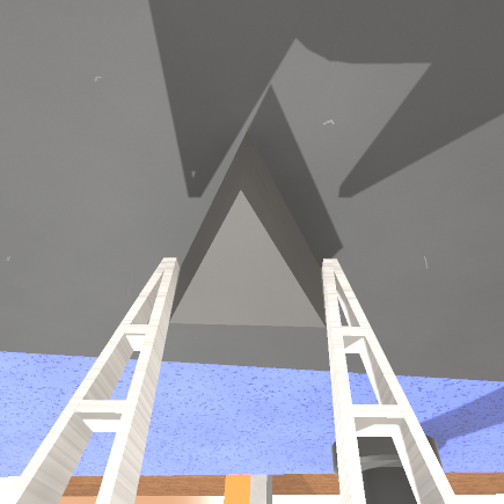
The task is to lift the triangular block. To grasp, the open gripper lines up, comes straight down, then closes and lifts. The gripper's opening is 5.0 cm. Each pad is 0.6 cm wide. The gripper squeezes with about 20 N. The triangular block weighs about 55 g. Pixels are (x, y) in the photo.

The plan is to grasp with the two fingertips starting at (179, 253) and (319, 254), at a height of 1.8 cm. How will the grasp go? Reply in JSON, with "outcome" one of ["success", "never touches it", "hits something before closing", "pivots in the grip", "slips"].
{"outcome": "success"}
